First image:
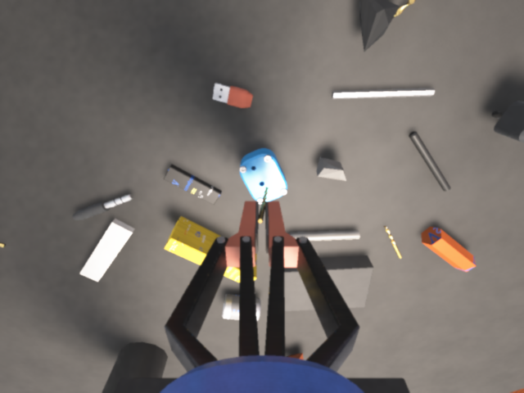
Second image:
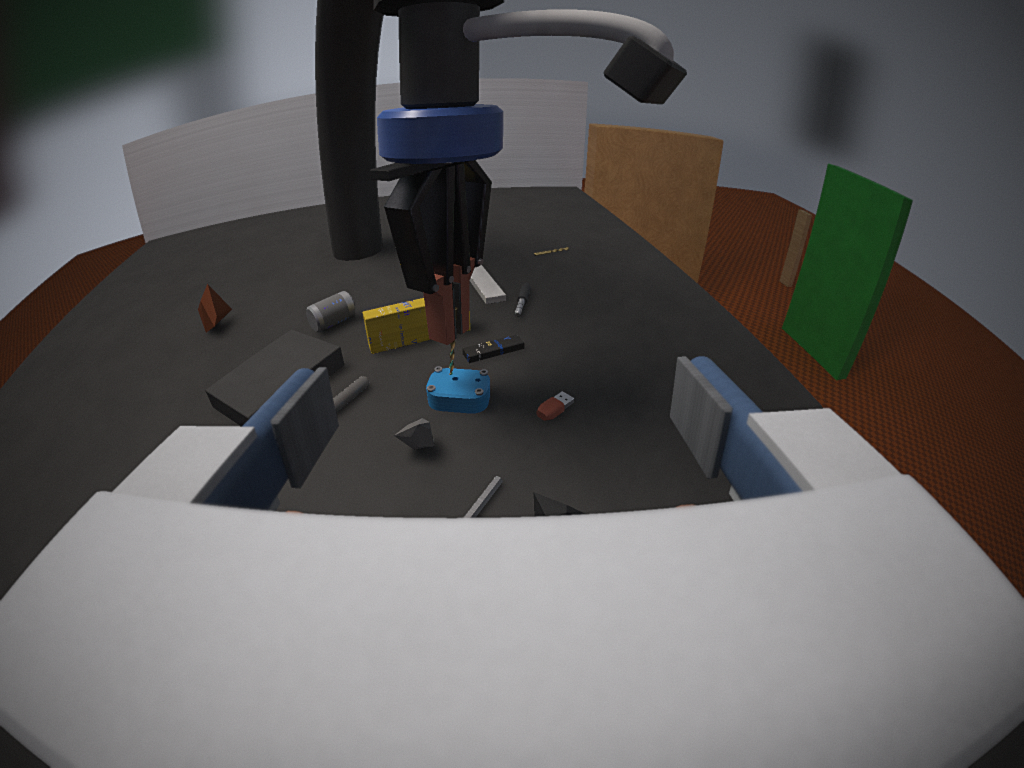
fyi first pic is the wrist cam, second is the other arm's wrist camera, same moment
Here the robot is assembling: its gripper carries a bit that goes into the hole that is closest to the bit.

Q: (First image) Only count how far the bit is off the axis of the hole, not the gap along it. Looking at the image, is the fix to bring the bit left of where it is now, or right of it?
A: The fix is to bring it left.

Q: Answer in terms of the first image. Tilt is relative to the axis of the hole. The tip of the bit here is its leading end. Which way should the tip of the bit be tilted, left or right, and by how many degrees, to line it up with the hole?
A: Left, 7.1 degrees

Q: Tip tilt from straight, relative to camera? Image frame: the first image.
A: 2.8° away from the camera.

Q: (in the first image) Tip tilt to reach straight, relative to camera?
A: 2.8° toward the camera.

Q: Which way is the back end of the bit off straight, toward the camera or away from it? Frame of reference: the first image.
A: Toward the camera, by 2.8°.
